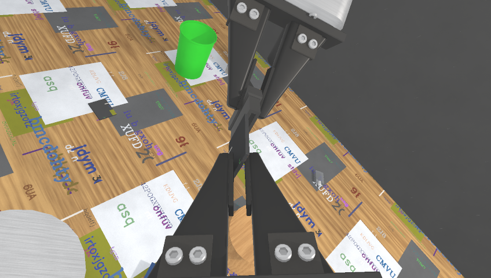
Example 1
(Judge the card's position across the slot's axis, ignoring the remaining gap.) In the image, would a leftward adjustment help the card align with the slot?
No
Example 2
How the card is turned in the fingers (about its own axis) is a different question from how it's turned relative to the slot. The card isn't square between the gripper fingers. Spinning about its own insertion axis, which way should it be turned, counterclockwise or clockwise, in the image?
counterclockwise
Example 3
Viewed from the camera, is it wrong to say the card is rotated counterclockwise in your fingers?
Yes
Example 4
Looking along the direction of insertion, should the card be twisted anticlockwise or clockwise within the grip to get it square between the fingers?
anticlockwise
